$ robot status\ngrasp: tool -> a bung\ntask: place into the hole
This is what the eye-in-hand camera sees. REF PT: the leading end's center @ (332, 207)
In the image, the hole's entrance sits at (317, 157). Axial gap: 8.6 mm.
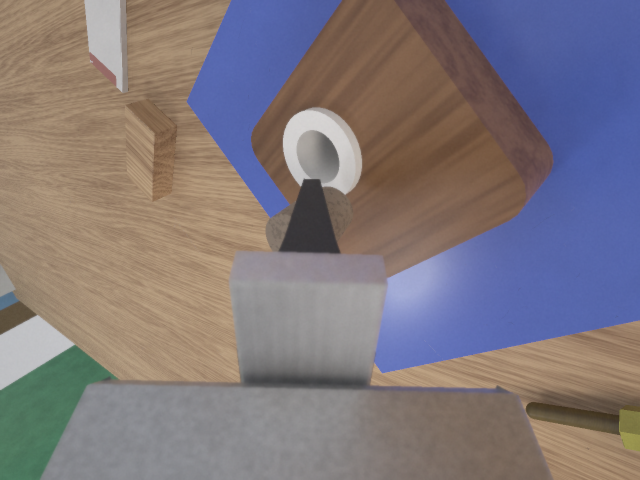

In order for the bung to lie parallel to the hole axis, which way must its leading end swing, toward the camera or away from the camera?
Toward
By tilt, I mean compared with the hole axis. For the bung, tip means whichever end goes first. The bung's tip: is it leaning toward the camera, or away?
away
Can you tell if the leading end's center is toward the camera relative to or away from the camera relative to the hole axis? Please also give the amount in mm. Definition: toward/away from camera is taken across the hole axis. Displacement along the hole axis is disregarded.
Toward, 3.3 mm
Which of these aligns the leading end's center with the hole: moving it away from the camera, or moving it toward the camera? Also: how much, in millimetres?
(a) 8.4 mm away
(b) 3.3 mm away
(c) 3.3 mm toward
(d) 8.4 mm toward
b
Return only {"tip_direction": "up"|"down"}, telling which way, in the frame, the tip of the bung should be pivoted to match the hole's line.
{"tip_direction": "down"}
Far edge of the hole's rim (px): (301, 167)
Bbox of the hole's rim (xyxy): [296, 130, 339, 183]
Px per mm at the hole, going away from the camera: 2.1
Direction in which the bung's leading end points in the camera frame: [0.54, -0.51, 0.67]
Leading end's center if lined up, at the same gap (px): (300, 166)
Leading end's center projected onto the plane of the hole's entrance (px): (348, 197)
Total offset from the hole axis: 17.1 mm
